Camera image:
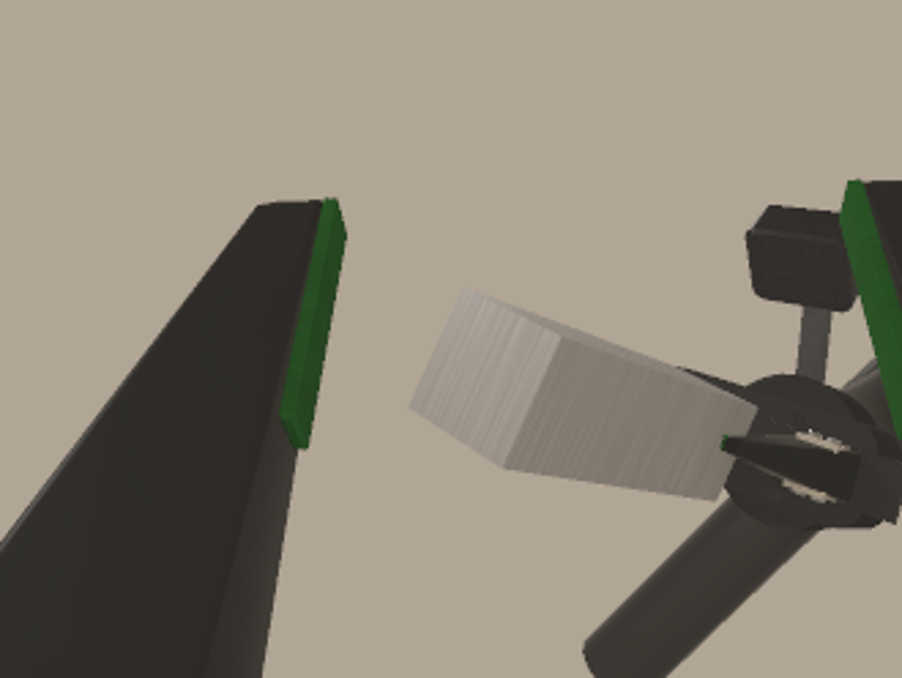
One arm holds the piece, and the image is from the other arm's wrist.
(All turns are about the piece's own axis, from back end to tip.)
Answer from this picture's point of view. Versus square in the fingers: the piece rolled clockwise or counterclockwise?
clockwise
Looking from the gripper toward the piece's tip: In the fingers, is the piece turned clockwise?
no
